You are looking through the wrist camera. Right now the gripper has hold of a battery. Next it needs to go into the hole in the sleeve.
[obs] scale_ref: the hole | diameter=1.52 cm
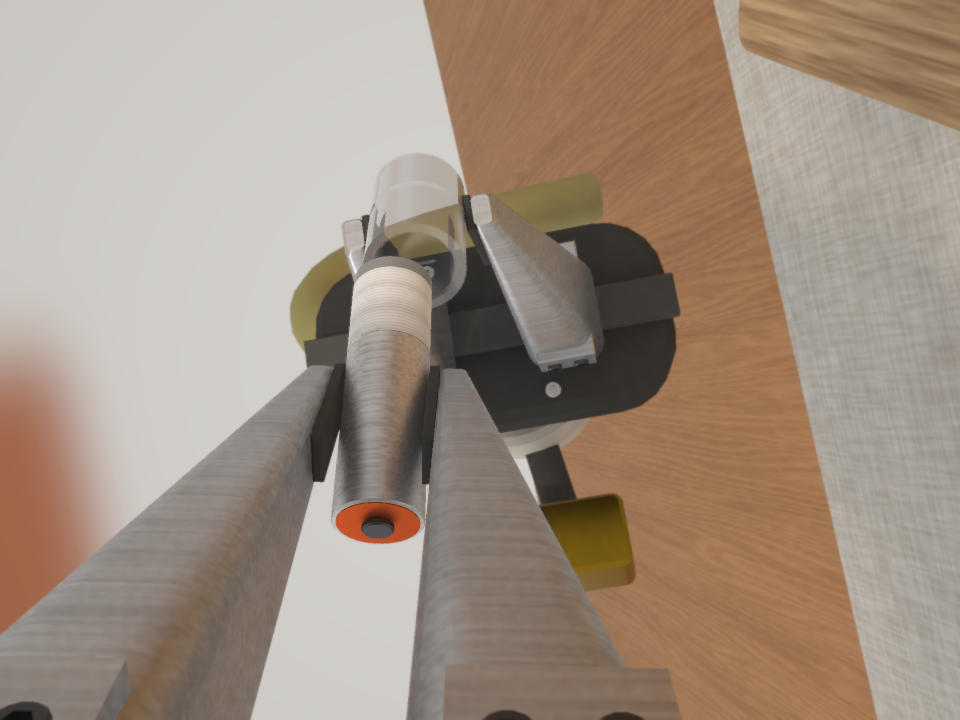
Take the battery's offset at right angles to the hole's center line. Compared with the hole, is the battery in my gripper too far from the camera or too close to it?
It's too close to the camera.

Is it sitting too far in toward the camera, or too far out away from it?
Too far in toward the camera

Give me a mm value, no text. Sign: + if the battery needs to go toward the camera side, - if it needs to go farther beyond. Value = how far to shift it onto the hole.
-1

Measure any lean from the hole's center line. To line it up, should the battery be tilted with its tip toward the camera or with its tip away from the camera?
Tilt it 13° with its tip away from the camera.

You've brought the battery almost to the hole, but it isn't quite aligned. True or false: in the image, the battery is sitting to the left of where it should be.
True

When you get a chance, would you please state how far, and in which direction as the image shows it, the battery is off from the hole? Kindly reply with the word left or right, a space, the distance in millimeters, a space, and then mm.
left 4 mm

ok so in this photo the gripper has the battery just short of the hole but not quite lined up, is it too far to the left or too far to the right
too far to the left
